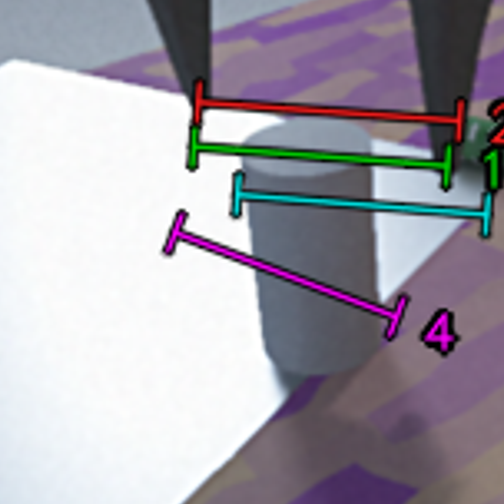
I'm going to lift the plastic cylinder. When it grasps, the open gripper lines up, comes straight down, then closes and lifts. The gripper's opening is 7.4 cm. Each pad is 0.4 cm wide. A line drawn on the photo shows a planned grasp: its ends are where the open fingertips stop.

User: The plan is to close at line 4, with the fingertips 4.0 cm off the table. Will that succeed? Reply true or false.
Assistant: false
